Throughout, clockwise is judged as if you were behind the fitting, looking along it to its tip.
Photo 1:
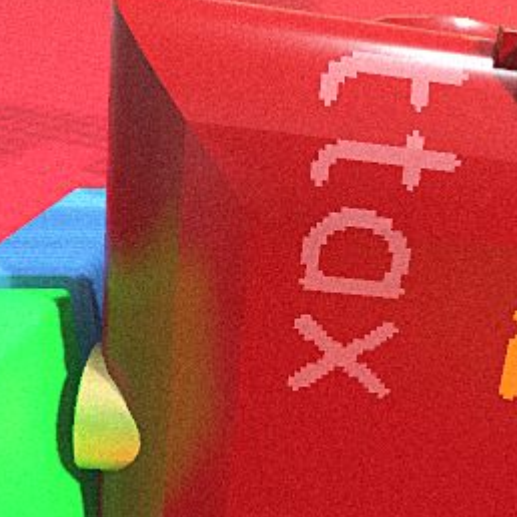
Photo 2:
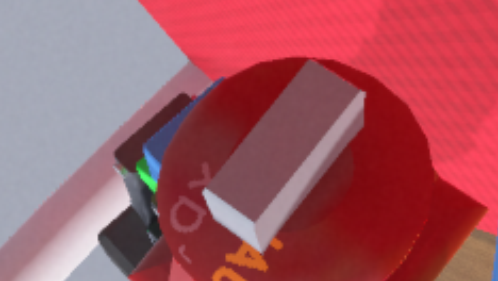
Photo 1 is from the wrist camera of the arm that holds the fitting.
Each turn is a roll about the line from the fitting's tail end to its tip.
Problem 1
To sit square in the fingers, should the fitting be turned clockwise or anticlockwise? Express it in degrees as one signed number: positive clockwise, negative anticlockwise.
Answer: -9
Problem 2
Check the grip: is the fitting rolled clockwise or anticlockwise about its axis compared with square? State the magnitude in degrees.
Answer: clockwise, 9°
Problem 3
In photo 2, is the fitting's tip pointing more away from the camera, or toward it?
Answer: toward
